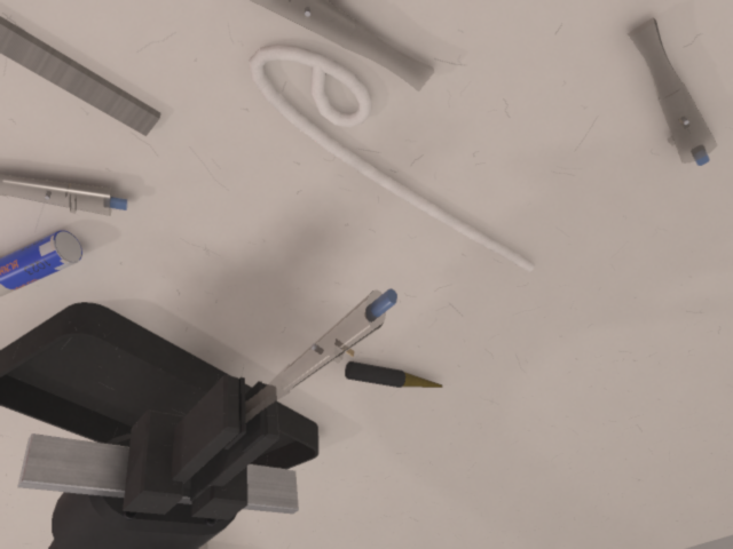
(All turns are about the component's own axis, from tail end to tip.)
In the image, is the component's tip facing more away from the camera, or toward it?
Toward

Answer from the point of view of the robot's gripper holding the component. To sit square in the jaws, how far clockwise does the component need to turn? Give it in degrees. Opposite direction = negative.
+21

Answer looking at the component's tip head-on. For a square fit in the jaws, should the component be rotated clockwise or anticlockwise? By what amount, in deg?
Anticlockwise, 21°

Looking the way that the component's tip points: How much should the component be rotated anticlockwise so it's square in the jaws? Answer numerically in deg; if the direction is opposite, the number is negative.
-21
